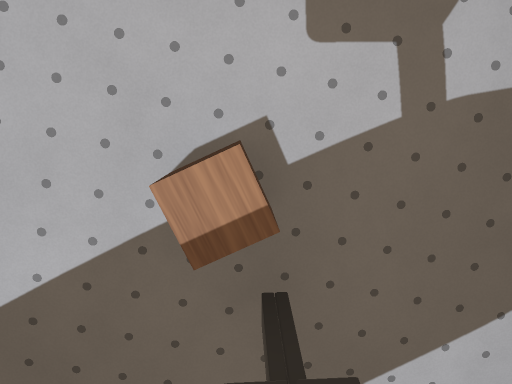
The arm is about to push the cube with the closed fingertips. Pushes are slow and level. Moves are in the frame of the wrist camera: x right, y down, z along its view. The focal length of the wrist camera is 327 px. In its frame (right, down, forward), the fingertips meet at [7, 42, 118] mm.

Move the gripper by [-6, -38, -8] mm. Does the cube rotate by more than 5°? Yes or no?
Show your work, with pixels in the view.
The push goes from [274, 307] to [256, 203].
In the view, it goes mostly up.
The center of mass is at [219, 198].
The push's line passes right of the center of mass.
Pushing up, right of the center of mass, turns it counterclockwise.
Answer: Yes
